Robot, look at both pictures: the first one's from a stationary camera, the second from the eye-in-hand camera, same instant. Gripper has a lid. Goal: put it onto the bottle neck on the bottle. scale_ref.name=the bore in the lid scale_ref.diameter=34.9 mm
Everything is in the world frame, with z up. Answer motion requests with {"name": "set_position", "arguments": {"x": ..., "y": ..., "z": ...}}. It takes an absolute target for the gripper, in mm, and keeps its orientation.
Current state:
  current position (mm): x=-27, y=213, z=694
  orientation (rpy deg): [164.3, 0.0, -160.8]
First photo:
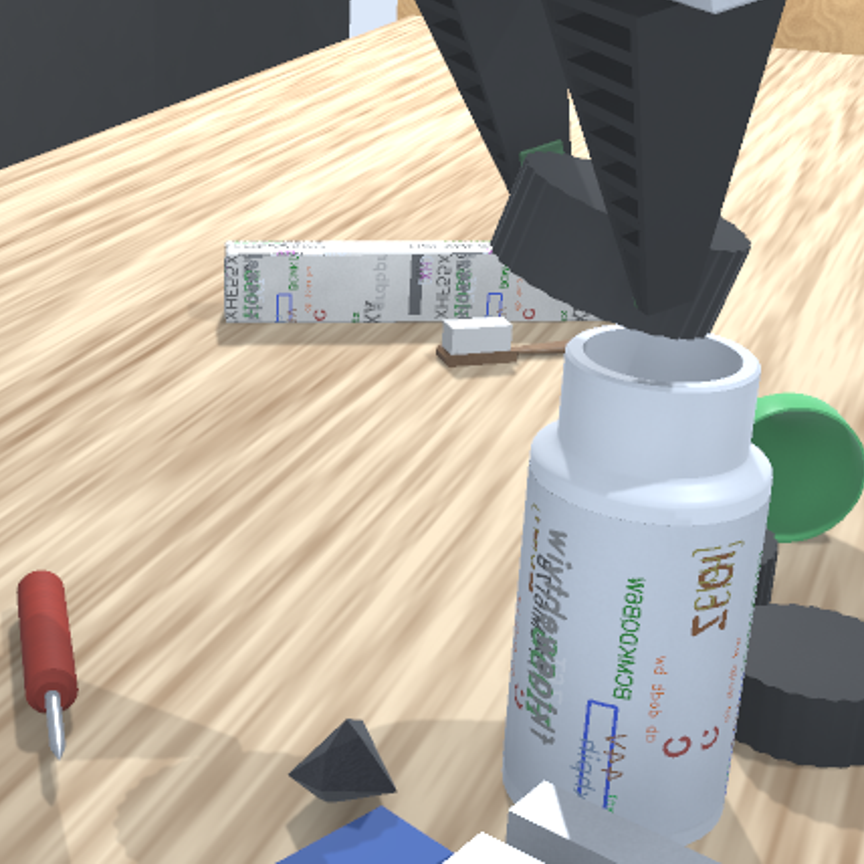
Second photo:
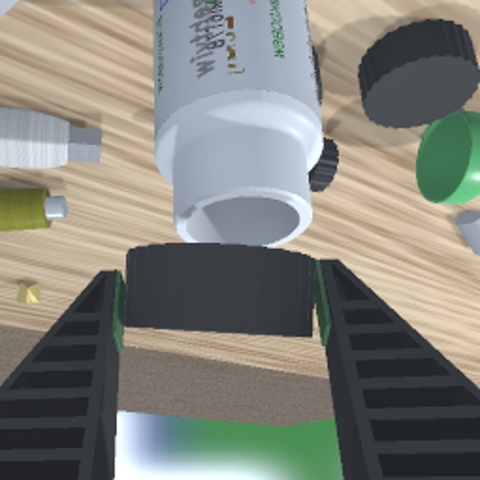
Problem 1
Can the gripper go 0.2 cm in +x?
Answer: {"name": "set_position", "arguments": {"x": -25, "y": 213, "z": 694}}
